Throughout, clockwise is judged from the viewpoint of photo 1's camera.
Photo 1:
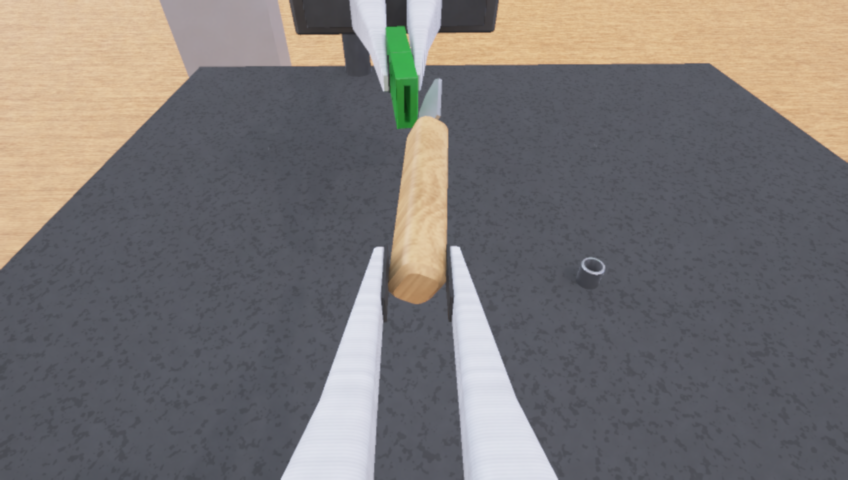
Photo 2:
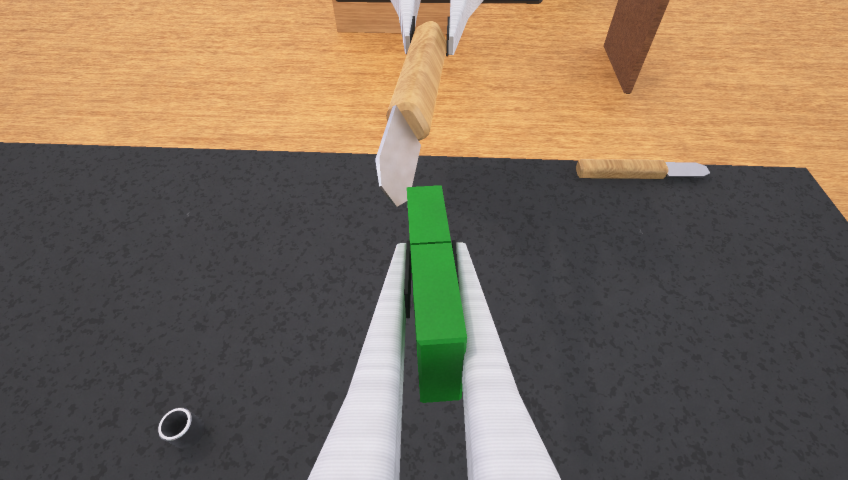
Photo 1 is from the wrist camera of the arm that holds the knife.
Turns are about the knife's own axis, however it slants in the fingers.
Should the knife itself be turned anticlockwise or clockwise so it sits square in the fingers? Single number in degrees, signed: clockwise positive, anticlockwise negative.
-28
